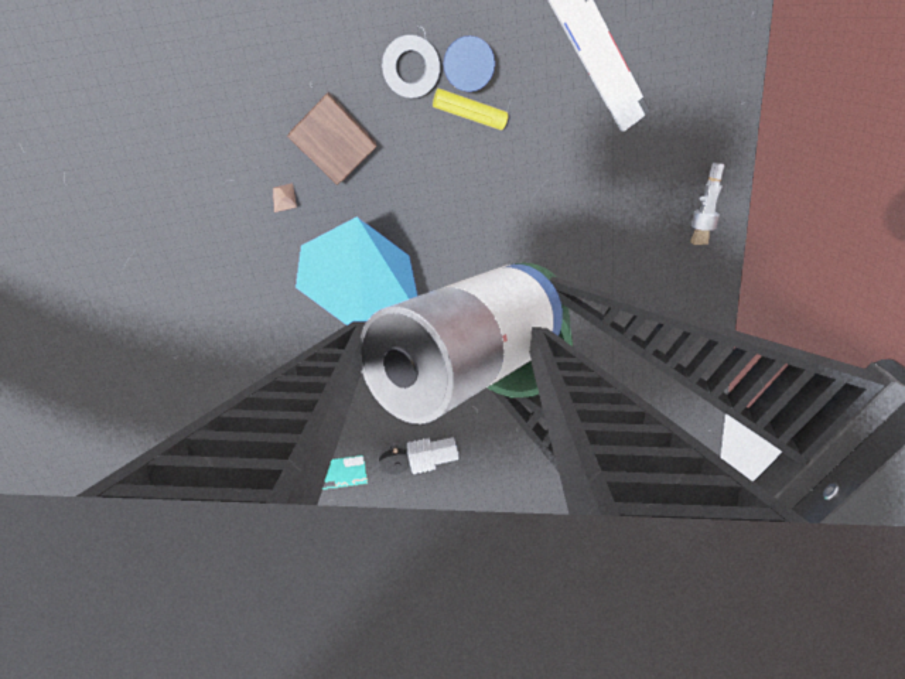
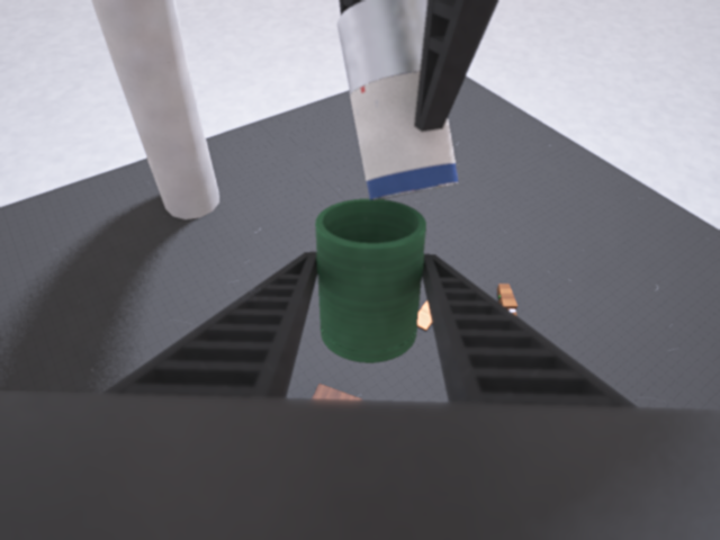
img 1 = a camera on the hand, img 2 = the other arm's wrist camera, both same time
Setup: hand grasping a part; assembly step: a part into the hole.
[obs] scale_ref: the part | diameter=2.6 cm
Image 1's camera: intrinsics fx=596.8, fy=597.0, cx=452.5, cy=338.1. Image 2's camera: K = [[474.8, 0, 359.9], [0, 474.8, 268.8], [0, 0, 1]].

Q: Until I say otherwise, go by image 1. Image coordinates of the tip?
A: (520, 310)

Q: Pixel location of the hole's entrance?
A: (517, 349)

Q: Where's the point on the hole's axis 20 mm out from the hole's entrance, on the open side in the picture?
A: (513, 377)

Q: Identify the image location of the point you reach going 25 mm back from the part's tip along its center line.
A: (468, 335)

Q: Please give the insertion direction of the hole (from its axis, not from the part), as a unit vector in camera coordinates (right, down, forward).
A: [0.15, -0.36, 0.92]

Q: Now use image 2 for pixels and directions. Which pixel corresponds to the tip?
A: (413, 192)

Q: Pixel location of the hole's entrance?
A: (370, 220)

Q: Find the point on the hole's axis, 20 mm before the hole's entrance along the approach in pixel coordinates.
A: (372, 151)

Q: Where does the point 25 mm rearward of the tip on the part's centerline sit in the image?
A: (398, 105)

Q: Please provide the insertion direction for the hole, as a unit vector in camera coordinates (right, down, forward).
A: [-0.01, 0.85, 0.53]

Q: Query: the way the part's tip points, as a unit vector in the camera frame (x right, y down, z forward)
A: [0.19, 0.97, 0.12]

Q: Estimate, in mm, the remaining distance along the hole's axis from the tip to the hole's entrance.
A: 6.0 mm

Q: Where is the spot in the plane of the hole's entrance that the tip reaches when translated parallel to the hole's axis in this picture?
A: (412, 211)

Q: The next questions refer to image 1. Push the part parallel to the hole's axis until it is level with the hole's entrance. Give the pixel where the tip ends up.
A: (520, 303)

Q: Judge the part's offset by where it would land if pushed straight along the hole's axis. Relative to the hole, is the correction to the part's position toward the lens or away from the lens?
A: Away from the lens

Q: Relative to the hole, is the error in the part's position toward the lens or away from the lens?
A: Toward the lens

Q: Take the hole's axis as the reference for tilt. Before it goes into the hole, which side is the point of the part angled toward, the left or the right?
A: It's angled toward the right.

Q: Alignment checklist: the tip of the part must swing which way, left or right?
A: left

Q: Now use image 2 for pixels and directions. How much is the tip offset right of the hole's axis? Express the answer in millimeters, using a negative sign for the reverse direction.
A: 12.0

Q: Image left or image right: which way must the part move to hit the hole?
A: Image left
